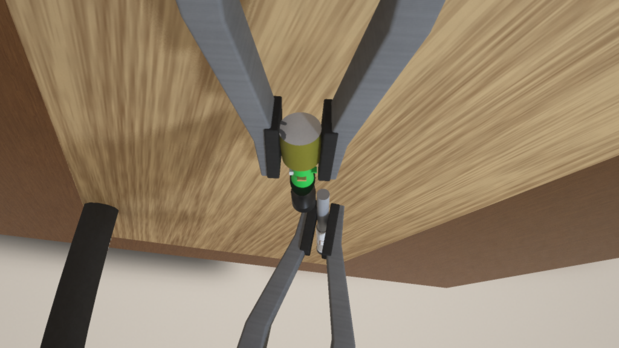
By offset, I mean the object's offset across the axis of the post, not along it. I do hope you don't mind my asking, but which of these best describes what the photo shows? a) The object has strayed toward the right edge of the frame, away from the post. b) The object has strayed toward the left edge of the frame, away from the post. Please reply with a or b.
b
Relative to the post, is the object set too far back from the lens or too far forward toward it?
Too far forward toward the lens, 5 mm.
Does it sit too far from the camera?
No.
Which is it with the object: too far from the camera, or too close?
Too close to the camera, 5 mm.
